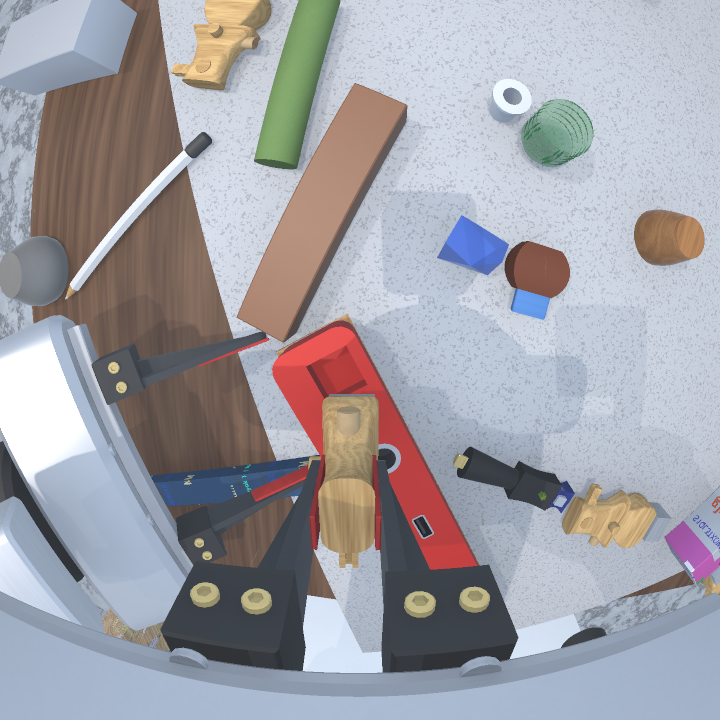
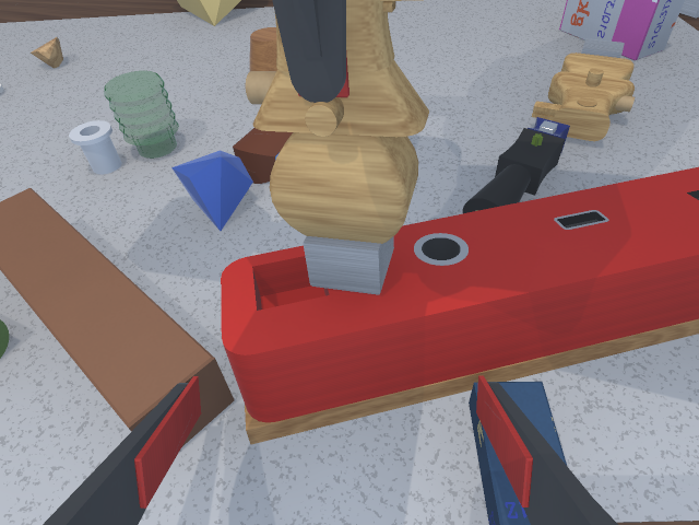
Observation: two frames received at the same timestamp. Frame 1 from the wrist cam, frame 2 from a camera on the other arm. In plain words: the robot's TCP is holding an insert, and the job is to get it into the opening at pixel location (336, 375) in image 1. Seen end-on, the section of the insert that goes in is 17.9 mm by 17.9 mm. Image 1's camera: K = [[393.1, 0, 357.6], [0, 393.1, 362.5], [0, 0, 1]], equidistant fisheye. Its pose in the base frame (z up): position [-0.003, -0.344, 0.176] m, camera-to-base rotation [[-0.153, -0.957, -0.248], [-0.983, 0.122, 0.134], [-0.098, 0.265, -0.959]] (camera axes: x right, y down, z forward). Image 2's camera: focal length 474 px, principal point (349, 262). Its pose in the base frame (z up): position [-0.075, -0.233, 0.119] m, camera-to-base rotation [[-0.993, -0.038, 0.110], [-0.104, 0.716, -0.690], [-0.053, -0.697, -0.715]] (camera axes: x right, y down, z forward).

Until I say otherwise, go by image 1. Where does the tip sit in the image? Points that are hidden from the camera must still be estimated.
(352, 414)
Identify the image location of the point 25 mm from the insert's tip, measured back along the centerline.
(351, 439)
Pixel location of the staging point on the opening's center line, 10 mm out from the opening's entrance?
(335, 381)
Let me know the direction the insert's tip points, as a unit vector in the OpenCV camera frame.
[0.00, -0.22, 0.98]
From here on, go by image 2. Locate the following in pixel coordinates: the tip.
(353, 268)
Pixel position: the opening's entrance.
(289, 280)
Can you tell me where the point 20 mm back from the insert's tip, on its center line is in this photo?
(348, 203)
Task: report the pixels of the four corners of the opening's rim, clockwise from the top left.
(252, 266), (317, 253), (329, 295), (256, 310)
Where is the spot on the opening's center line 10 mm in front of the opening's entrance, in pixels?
(282, 249)
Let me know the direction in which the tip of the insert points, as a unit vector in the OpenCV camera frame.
[0.07, 0.77, 0.64]
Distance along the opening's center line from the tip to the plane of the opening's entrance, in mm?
1 mm
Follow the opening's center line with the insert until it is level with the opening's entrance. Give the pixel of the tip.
(354, 271)
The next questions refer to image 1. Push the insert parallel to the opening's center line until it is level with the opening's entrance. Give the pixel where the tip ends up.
(352, 413)
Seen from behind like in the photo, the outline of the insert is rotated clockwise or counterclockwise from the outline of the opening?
clockwise
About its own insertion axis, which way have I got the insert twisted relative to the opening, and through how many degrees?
Clockwise, through 28 degrees.
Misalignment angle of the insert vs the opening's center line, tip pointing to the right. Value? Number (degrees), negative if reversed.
+2
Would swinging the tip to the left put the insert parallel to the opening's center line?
yes
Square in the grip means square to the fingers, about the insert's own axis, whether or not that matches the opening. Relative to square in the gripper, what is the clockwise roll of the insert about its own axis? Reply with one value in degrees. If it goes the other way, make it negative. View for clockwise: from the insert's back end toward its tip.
0
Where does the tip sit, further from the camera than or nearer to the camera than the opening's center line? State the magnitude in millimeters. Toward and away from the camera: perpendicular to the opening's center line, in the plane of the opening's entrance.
16 mm further
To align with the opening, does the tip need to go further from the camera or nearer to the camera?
nearer
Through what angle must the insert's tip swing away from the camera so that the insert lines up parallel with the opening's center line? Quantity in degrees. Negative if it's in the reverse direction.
+1
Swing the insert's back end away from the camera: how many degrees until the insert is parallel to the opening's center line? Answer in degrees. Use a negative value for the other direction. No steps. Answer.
-1
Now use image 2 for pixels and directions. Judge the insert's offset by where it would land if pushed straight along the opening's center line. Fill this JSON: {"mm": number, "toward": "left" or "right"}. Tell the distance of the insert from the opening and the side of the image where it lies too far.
{"mm": 17, "toward": "right"}
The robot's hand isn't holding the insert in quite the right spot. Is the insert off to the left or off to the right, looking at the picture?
It's off to the right.
